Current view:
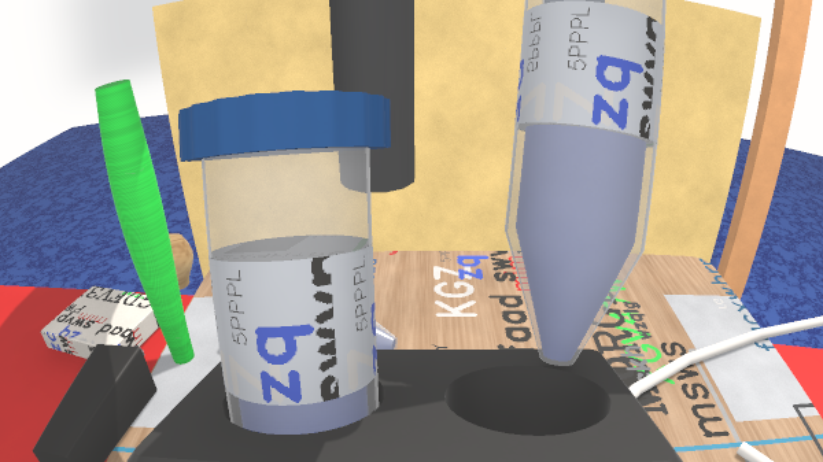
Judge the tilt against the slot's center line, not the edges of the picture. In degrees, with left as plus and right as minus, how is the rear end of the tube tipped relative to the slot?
-5°
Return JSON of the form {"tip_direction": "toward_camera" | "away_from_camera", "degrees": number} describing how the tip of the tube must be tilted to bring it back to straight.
{"tip_direction": "away_from_camera", "degrees": 4}
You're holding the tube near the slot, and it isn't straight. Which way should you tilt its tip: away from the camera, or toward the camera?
away
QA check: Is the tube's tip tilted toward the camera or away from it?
The tip is tilted 4° toward the camera.
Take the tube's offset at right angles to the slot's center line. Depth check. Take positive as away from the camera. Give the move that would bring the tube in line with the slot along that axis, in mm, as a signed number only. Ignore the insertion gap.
-15.0
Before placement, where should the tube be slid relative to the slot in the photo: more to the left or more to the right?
It should be slid more to the left.
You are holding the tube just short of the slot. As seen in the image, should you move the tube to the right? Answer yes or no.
No
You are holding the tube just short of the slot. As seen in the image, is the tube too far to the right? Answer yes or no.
Yes
